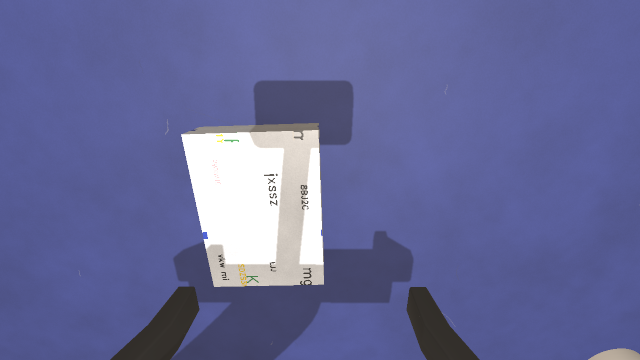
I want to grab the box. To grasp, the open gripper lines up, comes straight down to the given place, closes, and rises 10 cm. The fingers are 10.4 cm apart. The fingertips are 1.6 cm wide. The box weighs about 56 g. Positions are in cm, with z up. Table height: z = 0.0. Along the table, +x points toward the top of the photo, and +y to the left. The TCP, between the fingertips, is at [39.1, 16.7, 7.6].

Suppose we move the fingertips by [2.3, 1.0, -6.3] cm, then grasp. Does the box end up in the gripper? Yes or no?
No

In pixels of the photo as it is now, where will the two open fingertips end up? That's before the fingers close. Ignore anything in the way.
[217, 201] and [369, 201]
